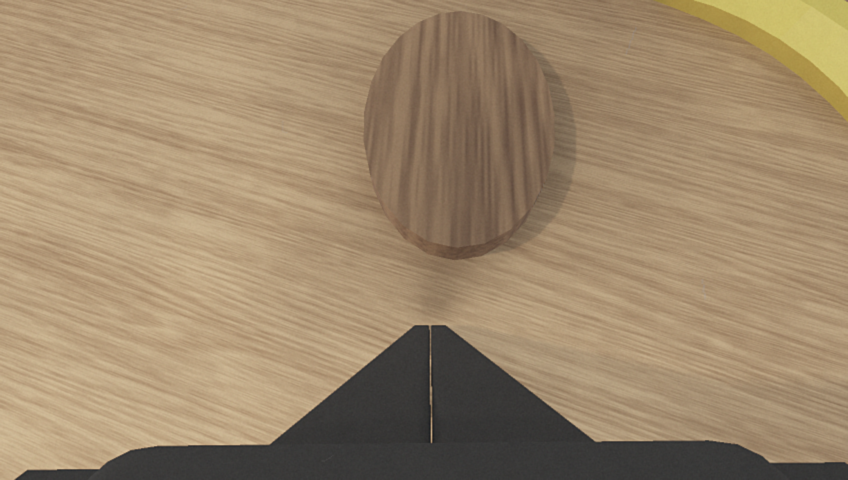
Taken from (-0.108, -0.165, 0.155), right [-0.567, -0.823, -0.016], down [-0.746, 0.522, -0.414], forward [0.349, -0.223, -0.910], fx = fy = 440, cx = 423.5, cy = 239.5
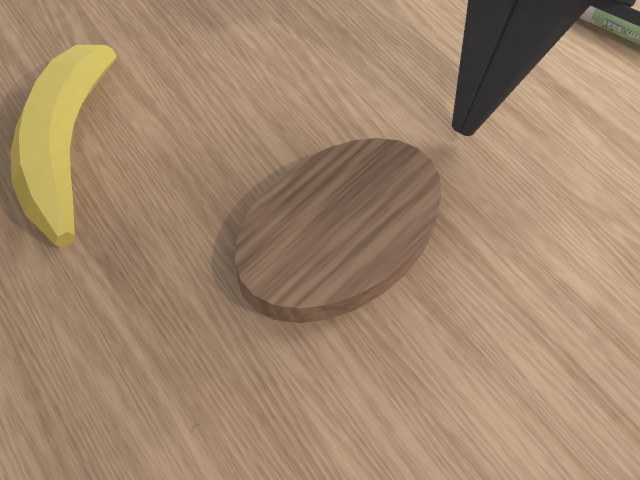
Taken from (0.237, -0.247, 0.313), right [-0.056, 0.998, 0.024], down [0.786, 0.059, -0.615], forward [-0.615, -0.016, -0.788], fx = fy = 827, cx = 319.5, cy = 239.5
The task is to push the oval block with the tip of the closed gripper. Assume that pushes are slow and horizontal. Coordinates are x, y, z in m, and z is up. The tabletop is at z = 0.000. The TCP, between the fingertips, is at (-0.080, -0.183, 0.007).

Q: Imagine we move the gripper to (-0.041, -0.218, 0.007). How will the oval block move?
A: It slides along with almost no turn.
